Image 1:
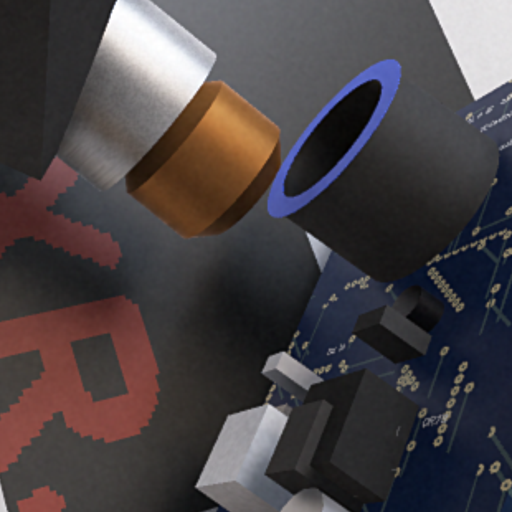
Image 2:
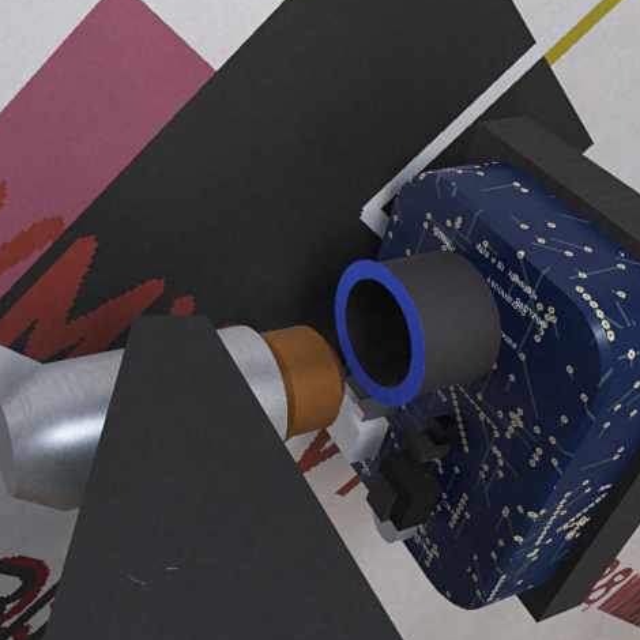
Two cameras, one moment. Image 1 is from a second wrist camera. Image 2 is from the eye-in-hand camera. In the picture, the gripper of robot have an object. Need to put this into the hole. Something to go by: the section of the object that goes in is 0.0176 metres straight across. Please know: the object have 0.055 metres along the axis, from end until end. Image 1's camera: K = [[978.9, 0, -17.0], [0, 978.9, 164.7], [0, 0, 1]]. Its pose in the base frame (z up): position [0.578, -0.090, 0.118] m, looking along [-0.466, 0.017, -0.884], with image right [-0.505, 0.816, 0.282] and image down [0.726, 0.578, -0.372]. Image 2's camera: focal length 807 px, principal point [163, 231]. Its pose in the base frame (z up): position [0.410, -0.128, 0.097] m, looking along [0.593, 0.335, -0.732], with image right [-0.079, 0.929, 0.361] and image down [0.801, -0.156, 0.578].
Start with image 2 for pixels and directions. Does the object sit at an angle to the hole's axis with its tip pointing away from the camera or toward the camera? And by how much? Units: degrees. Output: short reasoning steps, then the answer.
Tip at [323, 373]
50 mm back along its center line: [38, 440]
If it were straight, that would be at [36, 444]
The difference has a component of 3.1 px toward the camera
At about 0.98 px/mm, that's 3.1 / 0.98 = 3.2 mm
Its rear end leans asin(3.2 / 50) = 4° that way, so its tip points away from the camera
So: 4 degrees away

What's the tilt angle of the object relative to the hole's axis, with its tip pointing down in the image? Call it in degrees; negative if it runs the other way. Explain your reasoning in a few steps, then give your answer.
Tip at [323, 373]
50 mm back along its center line: [38, 440]
If it were straight, that would be at [36, 444]
The difference has a component of 4.4 px up in the image
At about 6.9 px/mm, that's 4.4 / 6.9 = 0.6 mm
Its rear end leans asin(0.6 / 50) = 1° that way, so its tip points down in the image
So: 1

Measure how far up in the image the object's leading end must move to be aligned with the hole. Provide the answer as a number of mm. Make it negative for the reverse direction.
4.4

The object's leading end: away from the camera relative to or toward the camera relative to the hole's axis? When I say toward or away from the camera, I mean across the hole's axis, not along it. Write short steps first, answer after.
Image 2: tip at [323, 373], hole at [376, 332]
Image 1: tip at [245, 195], hole at [330, 138]
Let g be the gap along the axis, d the offset away from image 2's camera, and s the offset downward in image 2
s ≈ 4.4 mm
In image 2 it looks 10.4 mm out along the axis: 0.84 g + 0.54 d - 0.01 s = 10.4
In image 1 it looks 11.3 mm across the axis (down is positive): 1.0 d - 0.03 s = 11.3
Solving: g = 5.1 mm, d = 11.4 mm
So: away
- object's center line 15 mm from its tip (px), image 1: [150, 118]
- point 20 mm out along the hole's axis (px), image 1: [199, 44]
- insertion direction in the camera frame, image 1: [0.82, 0.58, 0.02]
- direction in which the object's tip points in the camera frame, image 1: [0.78, 0.63, 0.02]
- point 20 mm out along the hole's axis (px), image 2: [266, 358]
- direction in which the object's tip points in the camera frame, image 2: [0.91, -0.13, 0.39]
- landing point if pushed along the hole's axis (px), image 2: [348, 367]
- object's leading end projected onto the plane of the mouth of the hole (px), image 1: [279, 219]
